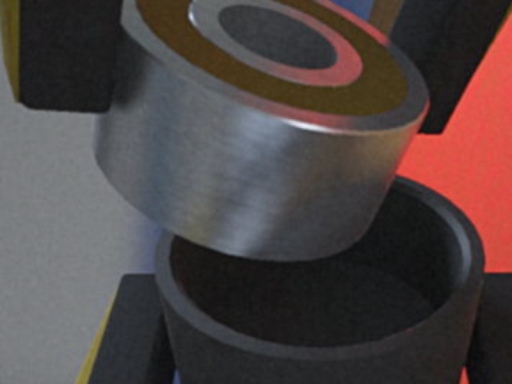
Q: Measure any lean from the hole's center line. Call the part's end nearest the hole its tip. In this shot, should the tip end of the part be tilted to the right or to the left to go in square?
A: It should be tilted to the right.

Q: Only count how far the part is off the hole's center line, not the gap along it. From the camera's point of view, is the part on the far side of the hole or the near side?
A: The far side

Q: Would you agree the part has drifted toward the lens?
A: No

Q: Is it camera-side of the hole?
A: No.

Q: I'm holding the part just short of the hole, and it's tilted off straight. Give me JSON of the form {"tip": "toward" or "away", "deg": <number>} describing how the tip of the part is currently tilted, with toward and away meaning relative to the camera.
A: {"tip": "away", "deg": 4}

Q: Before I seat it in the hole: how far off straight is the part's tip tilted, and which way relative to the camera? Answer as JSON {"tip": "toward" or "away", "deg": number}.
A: {"tip": "away", "deg": 4}

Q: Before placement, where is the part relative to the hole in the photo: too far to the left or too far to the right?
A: It's too far to the left.

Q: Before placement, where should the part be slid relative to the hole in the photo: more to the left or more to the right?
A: It should be slid more to the right.
